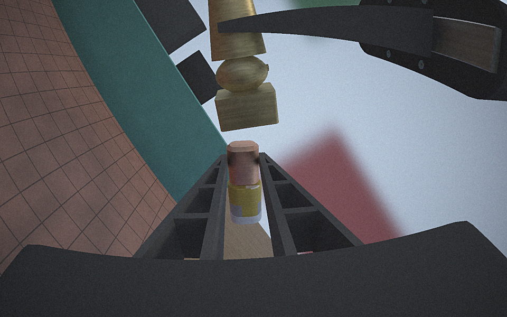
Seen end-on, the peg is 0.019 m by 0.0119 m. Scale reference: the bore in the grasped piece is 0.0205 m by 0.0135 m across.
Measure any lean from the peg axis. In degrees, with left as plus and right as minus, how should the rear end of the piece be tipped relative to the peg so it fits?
-7°
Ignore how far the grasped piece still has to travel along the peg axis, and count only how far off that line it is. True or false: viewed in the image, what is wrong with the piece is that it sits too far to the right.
True
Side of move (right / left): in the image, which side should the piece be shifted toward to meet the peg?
Left
